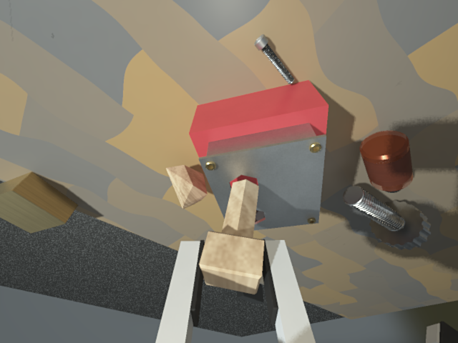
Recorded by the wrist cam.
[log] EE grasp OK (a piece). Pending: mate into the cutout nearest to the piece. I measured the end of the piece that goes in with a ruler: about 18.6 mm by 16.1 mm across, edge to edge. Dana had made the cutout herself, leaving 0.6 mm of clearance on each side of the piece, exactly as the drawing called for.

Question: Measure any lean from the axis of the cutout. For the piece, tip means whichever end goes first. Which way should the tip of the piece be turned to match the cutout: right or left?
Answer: Left
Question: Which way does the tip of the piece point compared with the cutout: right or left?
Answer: Right
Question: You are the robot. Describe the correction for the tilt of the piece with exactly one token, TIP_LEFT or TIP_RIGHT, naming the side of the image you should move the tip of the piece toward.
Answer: TIP_LEFT
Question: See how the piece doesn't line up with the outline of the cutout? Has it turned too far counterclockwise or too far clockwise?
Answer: clockwise
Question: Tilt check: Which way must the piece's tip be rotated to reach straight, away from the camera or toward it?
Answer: The tip must be rotated 3° away from the camera.
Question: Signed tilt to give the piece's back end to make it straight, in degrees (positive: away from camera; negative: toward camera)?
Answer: -3°
